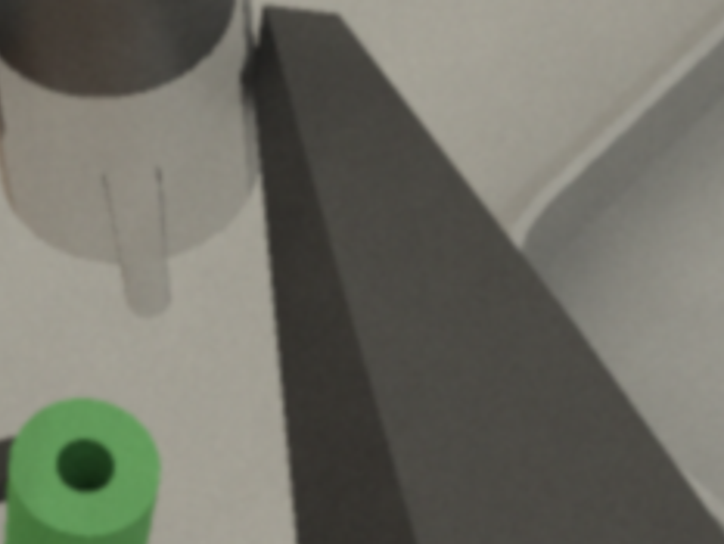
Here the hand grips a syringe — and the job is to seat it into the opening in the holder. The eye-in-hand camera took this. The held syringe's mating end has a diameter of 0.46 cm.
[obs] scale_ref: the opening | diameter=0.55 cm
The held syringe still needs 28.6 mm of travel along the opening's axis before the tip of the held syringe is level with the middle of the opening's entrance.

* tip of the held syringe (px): (148, 299)
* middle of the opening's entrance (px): (85, 465)
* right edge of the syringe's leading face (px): (170, 301)
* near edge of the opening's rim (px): (81, 492)
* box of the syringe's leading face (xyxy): [126, 281, 170, 318]
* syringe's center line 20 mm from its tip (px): (129, 159)
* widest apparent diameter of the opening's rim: 60 px
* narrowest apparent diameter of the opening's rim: 54 px
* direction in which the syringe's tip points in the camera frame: [0.17, 0.62, 0.76]
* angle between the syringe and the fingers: 57°
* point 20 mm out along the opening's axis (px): (98, 362)
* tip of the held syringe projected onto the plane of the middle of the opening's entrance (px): (124, 452)
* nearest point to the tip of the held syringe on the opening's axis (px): (105, 313)
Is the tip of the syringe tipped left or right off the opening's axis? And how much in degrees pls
9° right
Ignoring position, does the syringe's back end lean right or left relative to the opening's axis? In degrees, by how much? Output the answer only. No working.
9° left
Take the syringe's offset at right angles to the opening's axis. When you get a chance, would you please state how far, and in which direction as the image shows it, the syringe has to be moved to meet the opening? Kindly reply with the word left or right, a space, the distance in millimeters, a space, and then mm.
left 3 mm
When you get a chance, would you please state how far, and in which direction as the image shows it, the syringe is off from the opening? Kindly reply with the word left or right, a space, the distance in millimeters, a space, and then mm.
right 3 mm
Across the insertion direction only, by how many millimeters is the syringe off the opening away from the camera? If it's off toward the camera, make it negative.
+2 mm
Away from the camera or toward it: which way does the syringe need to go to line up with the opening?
toward
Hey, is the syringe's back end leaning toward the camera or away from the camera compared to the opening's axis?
away
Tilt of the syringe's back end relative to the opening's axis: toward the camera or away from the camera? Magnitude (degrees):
2° away
